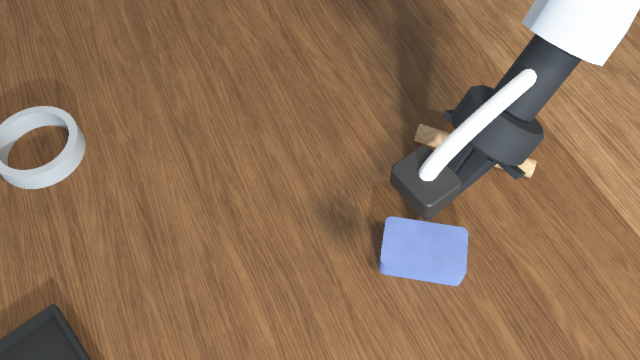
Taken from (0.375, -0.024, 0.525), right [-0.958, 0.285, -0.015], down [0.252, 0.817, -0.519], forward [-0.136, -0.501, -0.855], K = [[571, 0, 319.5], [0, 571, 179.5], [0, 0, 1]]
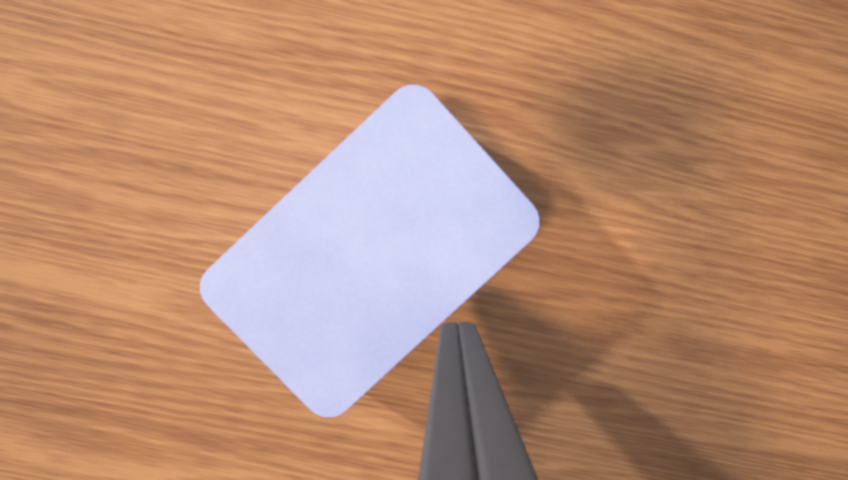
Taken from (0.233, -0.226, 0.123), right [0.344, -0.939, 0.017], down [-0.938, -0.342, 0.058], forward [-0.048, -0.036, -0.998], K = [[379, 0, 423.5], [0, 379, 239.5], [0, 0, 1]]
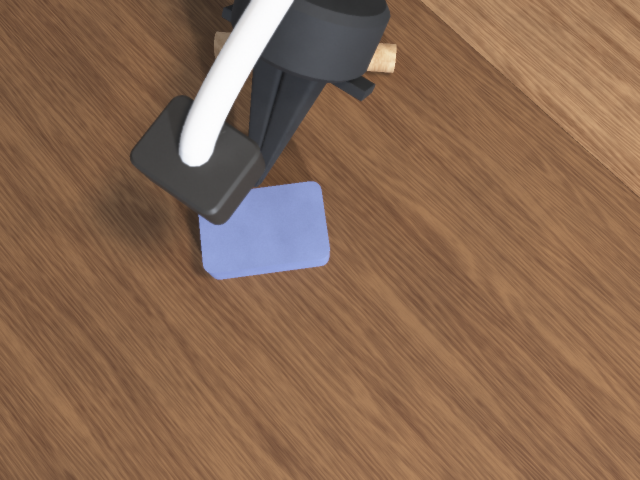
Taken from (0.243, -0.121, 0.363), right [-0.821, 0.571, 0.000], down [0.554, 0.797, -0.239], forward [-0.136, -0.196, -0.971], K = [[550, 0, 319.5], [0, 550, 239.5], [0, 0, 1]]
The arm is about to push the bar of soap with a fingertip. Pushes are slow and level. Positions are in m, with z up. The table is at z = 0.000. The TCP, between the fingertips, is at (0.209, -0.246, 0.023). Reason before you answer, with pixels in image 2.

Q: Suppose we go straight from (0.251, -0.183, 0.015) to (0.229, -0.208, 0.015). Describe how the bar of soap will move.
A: Center of mass: (375, 251)
Path: (294, 103) to (352, 211)
The line of the push goes through the center of mass.
That leaves almost no lever to turn it.
Answer: It slides along with almost no turn.
